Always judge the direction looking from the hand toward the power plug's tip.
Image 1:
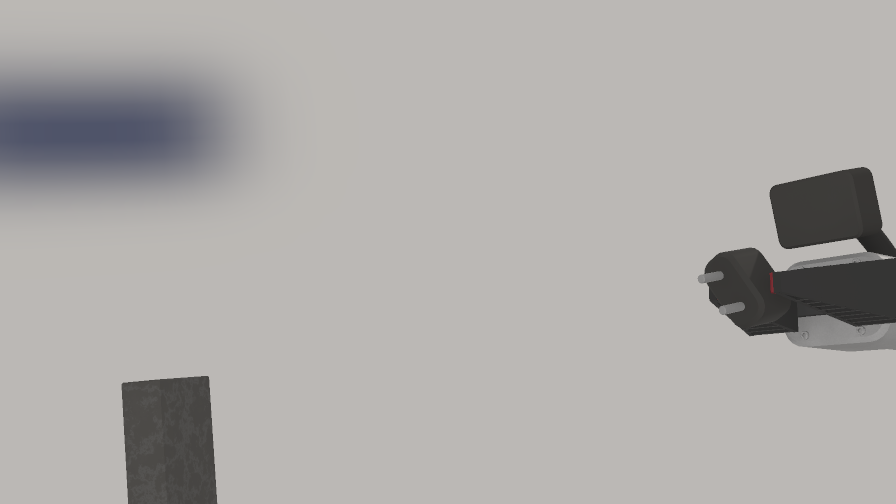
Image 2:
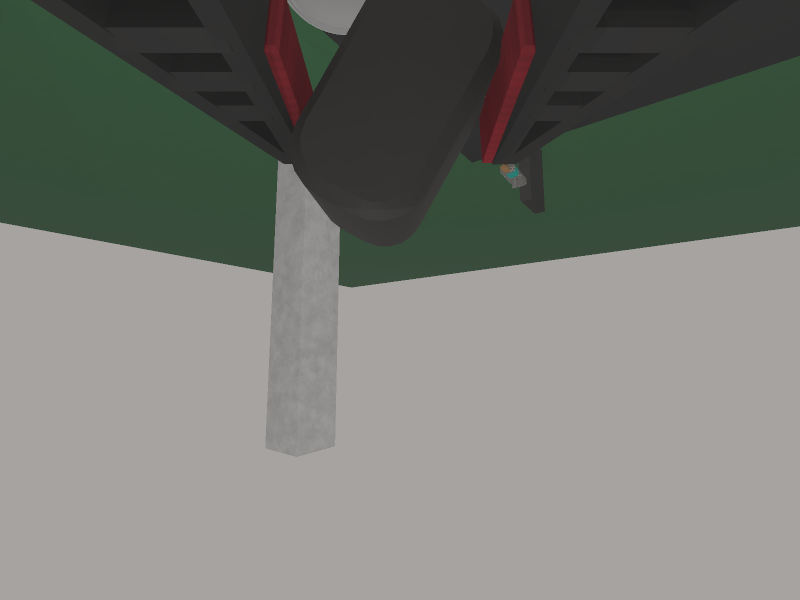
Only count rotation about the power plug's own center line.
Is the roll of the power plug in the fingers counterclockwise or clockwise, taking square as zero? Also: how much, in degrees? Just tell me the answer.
Clockwise, 29°

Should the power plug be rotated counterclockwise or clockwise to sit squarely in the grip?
Counterclockwise
